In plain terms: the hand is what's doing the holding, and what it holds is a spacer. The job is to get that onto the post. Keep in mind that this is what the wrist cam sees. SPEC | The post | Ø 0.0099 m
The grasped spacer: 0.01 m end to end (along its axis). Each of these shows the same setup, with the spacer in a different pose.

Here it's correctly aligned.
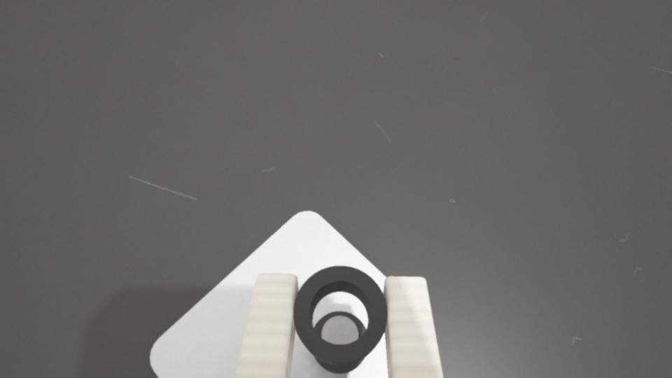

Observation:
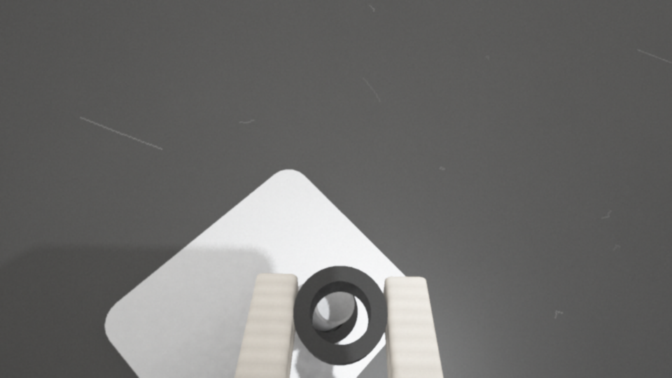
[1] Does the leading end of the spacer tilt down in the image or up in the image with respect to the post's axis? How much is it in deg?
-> 4° down
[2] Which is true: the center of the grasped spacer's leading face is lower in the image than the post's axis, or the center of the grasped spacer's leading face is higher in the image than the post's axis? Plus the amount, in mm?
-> 5 mm lower
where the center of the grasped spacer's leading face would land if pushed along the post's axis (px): (333, 323)

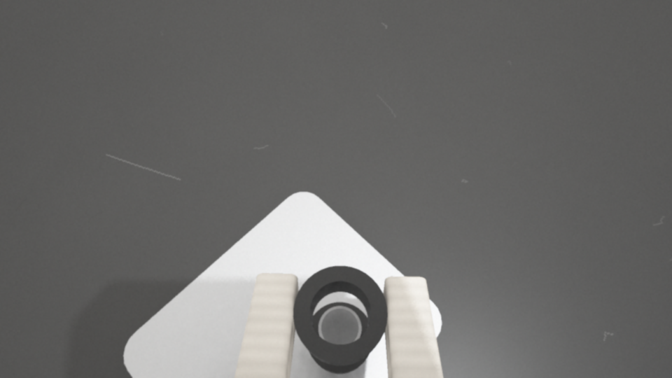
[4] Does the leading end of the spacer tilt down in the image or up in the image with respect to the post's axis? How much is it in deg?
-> 0°
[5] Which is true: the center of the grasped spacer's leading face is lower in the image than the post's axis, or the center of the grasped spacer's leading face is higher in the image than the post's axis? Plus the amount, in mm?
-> 1 mm higher
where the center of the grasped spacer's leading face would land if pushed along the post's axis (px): (340, 325)

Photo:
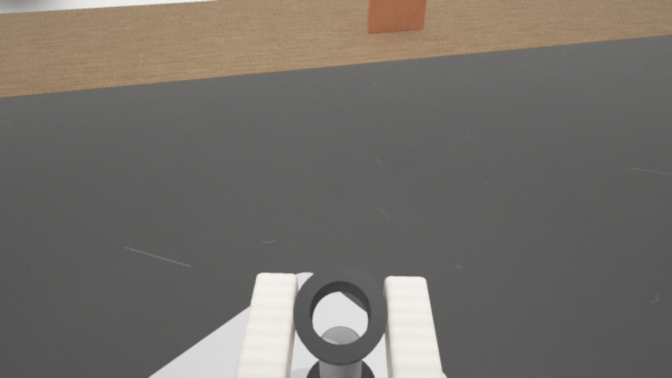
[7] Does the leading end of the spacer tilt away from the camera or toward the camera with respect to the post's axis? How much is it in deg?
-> 29° away
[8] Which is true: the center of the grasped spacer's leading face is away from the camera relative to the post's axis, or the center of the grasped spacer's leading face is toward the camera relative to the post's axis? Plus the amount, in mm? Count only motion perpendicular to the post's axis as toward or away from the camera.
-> 1 mm toward
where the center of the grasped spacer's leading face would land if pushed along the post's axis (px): (340, 345)
